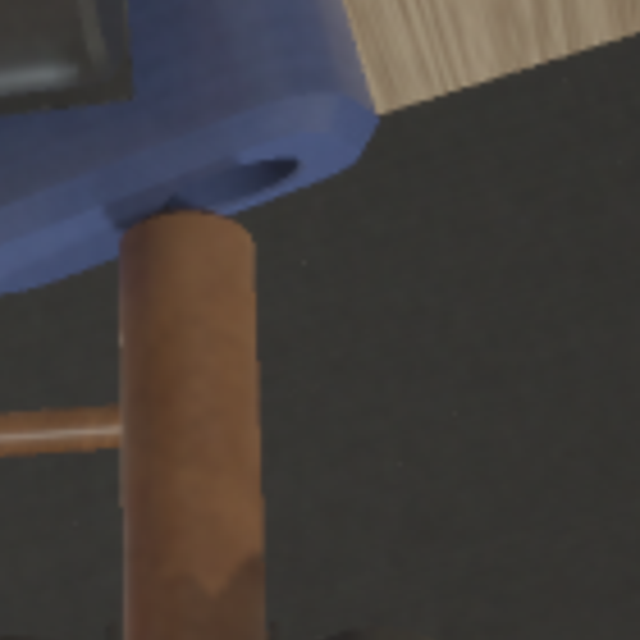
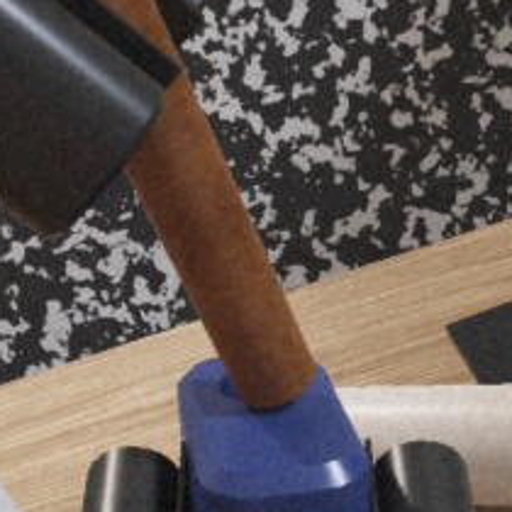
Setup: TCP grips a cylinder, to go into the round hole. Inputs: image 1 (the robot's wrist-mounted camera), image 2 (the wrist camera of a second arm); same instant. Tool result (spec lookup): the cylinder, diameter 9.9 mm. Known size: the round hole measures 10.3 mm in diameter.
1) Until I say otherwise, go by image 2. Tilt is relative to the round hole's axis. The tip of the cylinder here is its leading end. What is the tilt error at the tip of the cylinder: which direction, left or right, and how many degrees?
Right, 18°

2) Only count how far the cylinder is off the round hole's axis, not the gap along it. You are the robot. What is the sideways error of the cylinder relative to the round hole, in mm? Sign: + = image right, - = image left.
+2.2 mm

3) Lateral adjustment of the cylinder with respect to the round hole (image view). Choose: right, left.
Left

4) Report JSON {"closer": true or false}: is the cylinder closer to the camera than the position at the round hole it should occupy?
{"closer": true}

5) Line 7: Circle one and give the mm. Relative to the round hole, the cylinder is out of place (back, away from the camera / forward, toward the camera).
Forward, toward the camera, 4.7 mm

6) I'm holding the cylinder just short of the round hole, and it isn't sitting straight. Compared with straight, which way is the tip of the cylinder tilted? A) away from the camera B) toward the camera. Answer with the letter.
A

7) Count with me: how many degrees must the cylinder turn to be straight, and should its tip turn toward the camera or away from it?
11 degrees, toward the camera.
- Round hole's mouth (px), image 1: (233, 187)
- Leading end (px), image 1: (185, 233)
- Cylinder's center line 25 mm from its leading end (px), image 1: (193, 548)
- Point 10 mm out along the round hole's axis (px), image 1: (272, 318)
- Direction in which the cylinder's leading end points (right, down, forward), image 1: [-0.02, -0.95, 0.31]
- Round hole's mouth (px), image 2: (261, 381)
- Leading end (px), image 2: (279, 386)
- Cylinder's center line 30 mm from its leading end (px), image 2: (180, 175)
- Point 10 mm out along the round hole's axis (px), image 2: (256, 306)
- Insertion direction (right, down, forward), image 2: [0.07, 0.87, 0.49]
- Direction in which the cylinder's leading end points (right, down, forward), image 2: [0.37, 0.70, 0.61]
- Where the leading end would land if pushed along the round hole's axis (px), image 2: (280, 397)
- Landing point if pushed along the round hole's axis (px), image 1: (179, 213)

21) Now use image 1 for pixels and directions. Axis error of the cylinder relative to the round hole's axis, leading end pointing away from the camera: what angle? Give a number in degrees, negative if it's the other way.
+17

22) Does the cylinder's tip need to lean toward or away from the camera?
It needs to lean toward the camera.
